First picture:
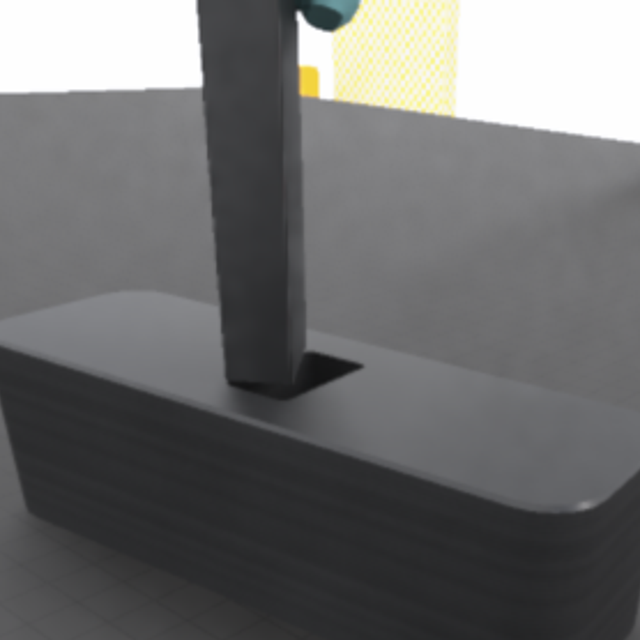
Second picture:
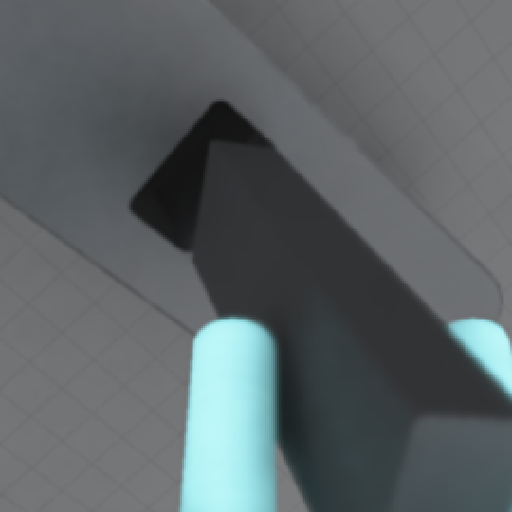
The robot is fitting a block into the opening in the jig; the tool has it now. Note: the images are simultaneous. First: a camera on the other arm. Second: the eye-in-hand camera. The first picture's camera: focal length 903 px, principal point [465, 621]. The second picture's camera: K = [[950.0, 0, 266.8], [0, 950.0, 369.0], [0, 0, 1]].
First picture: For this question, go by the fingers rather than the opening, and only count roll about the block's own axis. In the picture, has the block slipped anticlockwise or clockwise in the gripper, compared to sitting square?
clockwise
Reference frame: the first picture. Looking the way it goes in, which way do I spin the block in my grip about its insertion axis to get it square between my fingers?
Counterclockwise
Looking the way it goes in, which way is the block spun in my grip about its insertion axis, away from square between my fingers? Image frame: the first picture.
Clockwise
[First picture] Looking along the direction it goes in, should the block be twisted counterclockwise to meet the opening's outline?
No.
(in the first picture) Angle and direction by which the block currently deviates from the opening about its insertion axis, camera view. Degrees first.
32° counterclockwise
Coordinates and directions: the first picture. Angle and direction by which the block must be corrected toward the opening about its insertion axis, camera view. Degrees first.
32° clockwise
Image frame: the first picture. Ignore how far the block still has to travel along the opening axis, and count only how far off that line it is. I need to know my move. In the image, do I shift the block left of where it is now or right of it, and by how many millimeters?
Right of it, 4.4 mm
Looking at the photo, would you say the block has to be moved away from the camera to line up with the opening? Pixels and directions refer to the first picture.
No
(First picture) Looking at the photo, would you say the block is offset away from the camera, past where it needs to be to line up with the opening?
Yes
